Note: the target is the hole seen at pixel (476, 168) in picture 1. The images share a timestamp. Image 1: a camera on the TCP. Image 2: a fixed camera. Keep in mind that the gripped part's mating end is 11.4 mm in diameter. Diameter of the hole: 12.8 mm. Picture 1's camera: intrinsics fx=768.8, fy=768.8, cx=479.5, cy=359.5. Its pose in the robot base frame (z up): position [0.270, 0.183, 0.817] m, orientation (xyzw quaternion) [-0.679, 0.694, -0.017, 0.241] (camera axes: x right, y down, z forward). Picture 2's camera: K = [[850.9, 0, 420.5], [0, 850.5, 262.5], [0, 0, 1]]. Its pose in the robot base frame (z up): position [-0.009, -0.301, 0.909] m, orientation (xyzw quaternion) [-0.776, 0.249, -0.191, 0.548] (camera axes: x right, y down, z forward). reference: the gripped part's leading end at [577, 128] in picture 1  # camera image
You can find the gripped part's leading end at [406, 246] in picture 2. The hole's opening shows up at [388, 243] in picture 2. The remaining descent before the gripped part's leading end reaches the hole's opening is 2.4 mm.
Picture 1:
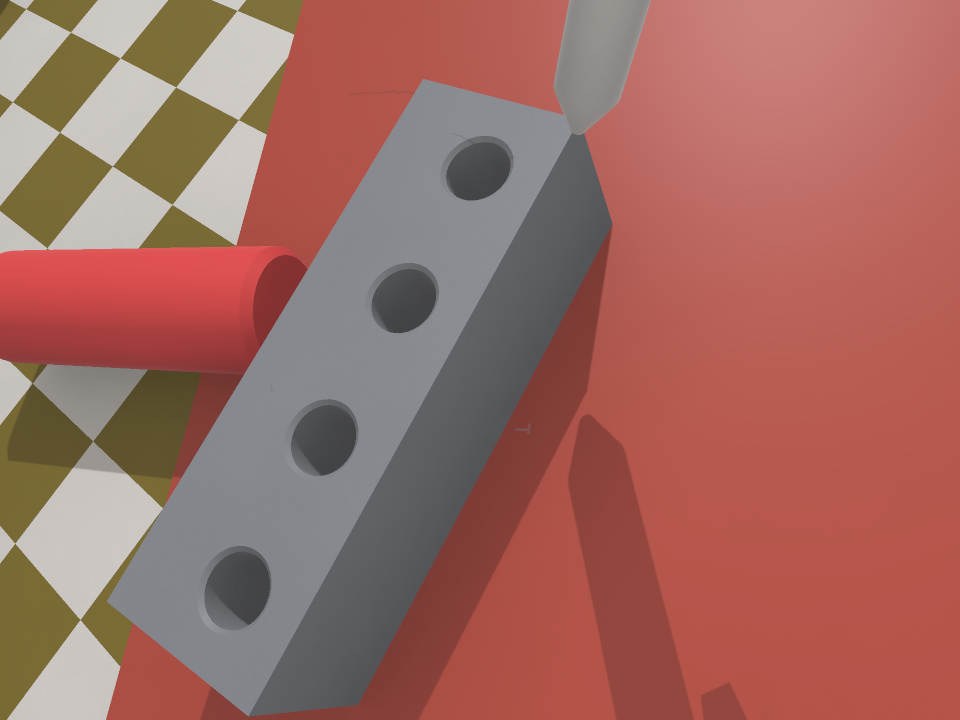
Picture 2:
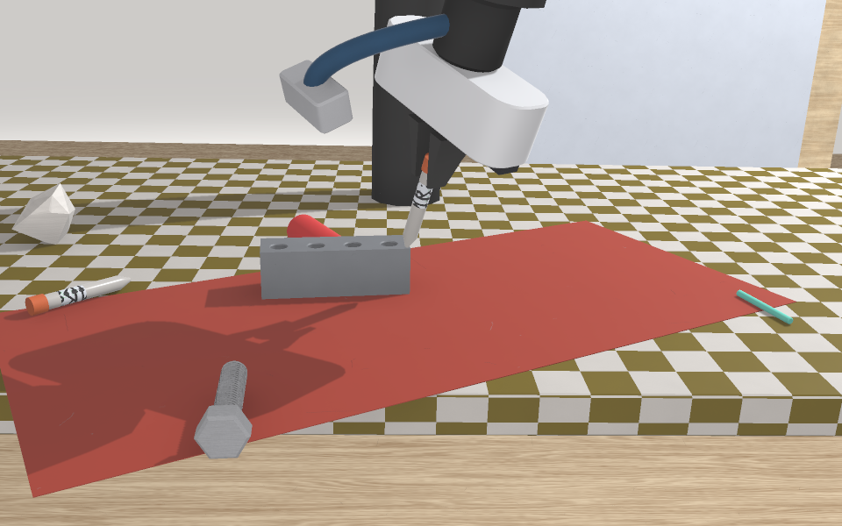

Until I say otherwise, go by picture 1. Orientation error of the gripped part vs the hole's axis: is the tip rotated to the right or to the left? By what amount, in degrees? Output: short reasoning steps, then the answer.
Tip at [577, 128]
20 mm back along its center line: [599, 42]
If it were straight, that would be at [551, 48]
The difference has a component of 46.1 px to the right
At about 6.7 px/mm, that's 46.1 / 6.7 = 6.9 mm
Its back end leans asin(6.9 / 20) = 20° that way, so its tip points to the left
So: 20 degrees left
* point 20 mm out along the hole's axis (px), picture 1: [437, 98]
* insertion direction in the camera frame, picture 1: [0.31, 0.35, 0.88]
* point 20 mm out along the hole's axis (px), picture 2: [389, 219]
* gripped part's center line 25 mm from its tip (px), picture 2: [414, 220]
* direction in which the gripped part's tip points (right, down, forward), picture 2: [-0.26, 0.79, 0.56]
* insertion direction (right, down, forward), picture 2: [-0.02, 0.94, 0.33]
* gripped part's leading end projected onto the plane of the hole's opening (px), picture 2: [406, 249]
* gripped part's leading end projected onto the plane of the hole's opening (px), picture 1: [580, 136]
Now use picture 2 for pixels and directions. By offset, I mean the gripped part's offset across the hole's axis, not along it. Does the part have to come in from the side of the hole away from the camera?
No
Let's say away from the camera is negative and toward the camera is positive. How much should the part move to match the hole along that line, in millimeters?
-14.2 mm
